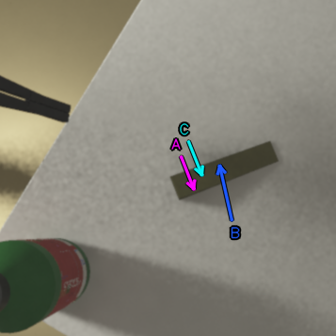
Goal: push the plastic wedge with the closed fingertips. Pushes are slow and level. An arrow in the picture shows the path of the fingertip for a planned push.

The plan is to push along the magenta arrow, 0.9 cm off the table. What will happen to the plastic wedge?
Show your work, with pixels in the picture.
The push goes from (181, 156) to (193, 188).
In the picture, it goes mostly down.
The center of mass is at (211, 174).
The push's line passes left of the center of mass.
Pushing down, left of the center of mass, turns it counterclockwise.
Answer: It slides, and turns counterclockwise by about 25° (seen from above).
